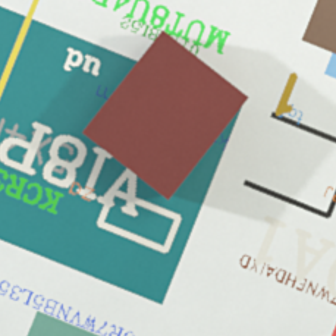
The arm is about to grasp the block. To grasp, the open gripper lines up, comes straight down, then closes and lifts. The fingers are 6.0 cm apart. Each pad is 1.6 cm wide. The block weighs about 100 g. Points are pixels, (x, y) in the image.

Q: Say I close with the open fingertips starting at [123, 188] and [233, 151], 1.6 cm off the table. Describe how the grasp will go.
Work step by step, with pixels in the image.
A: Way in: clear.
The fingers overlap it by 1.5 cm from their tips.
They meet a corner or a slope.
That's too steep for friction to hold.
Answer: It slips out as the fingers close.
